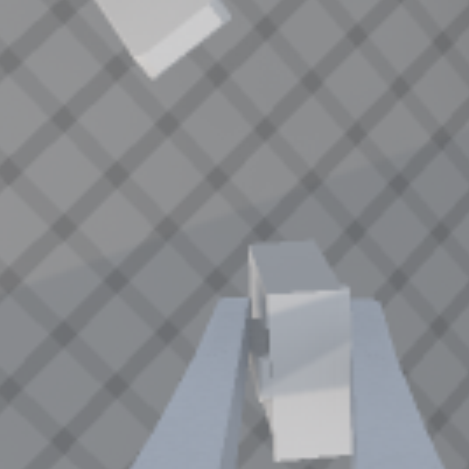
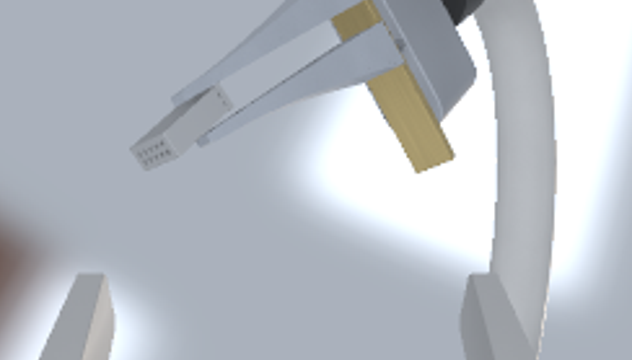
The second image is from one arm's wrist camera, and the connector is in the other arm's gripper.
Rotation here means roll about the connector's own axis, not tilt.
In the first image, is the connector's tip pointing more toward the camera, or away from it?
away

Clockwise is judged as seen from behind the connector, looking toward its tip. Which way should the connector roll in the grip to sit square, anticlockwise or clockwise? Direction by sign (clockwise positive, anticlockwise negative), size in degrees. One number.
3
